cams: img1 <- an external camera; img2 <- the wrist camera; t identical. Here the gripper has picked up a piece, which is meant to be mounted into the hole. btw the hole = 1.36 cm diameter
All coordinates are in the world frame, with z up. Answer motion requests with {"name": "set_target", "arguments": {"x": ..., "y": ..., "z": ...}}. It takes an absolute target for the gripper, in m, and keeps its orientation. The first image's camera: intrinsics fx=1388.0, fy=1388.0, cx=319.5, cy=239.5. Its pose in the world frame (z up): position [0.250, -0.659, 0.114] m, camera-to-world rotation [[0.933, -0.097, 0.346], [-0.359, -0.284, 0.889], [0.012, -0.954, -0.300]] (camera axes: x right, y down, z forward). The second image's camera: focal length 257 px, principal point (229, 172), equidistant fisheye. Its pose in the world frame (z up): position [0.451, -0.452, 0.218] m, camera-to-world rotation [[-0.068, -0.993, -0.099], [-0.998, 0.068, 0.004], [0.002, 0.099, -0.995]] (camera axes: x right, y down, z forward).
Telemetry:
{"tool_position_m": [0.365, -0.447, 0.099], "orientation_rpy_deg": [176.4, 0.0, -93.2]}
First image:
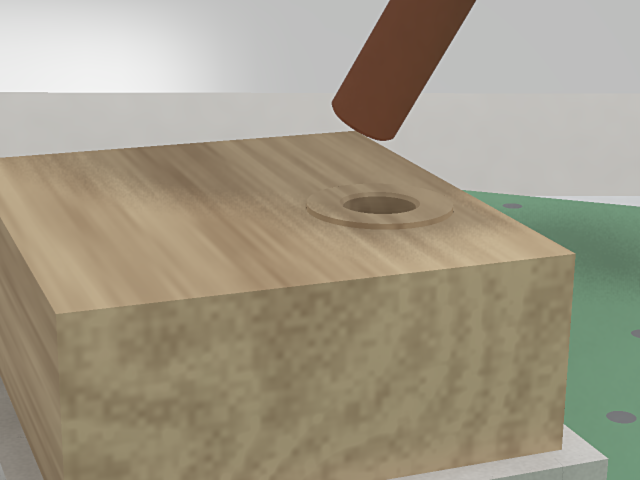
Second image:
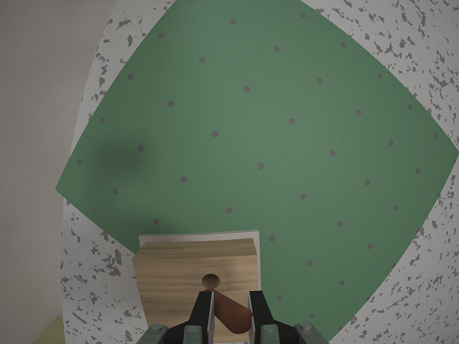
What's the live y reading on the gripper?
-0.447 m
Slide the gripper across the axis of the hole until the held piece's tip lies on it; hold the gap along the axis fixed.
{"name": "set_target", "arguments": {"x": 0.369, "y": -0.447, "z": 0.099}}
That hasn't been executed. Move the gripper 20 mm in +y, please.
{"name": "set_target", "arguments": {"x": 0.365, "y": -0.427, "z": 0.099}}
